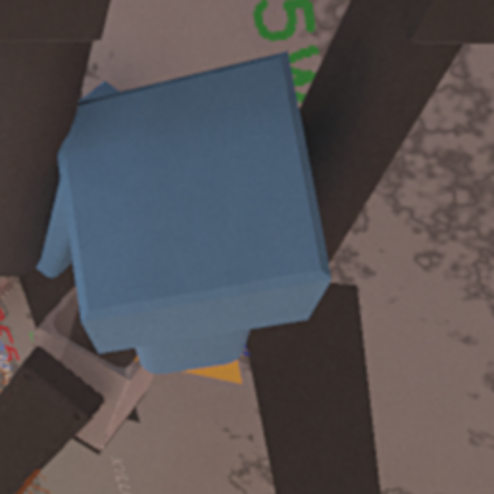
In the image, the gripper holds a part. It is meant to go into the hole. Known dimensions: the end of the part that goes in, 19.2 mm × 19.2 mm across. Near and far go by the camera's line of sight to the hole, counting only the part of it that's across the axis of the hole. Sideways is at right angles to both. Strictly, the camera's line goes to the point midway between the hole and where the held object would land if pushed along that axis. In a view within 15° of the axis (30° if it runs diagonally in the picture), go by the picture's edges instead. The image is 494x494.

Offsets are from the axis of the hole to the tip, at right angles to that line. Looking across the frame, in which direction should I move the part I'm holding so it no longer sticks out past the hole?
To the left.

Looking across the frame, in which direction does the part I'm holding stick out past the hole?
To the right.

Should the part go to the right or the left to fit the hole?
It should go to the left.

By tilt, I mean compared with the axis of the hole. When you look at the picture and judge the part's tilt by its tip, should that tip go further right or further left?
The tip should go further left.

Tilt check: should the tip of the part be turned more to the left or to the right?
left

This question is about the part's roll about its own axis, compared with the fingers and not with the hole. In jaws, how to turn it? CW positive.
+5°

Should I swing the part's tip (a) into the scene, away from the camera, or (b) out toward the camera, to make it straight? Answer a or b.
b

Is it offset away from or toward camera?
Toward

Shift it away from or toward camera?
Away
